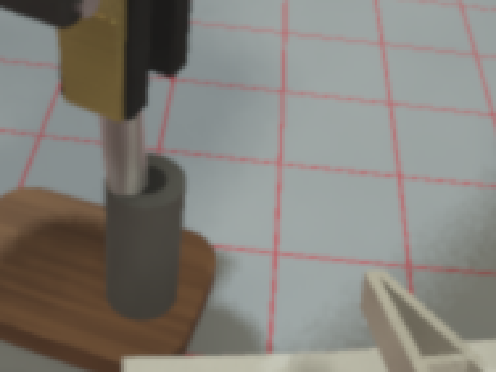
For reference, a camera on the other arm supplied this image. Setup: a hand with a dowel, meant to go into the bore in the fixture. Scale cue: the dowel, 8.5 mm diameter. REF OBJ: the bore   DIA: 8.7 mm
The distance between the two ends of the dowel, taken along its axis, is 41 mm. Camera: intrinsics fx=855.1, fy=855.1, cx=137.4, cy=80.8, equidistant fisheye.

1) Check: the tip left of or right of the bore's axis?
left
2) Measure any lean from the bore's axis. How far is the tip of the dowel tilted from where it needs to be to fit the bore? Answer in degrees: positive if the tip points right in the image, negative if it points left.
+5.1°
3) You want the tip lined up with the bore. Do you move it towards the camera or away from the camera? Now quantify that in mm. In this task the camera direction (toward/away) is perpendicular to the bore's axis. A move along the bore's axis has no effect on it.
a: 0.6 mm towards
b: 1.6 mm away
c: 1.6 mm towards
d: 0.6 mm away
b
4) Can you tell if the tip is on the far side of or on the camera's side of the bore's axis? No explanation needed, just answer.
camera's side
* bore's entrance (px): (145, 179)
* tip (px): (127, 182)
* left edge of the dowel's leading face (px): (106, 182)
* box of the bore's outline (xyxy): [124, 165, 167, 194]
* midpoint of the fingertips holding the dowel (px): (125, 79)
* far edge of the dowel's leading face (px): (128, 168)
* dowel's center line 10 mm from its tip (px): (123, 142)
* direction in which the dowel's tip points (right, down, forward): [0.07, 0.84, 0.54]
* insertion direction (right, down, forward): [-0.02, 0.81, 0.59]
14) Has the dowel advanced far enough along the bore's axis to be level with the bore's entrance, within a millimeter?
yes
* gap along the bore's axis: 0.6 mm
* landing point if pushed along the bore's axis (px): (127, 184)
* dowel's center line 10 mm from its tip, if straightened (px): (128, 144)
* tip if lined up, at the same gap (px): (145, 177)
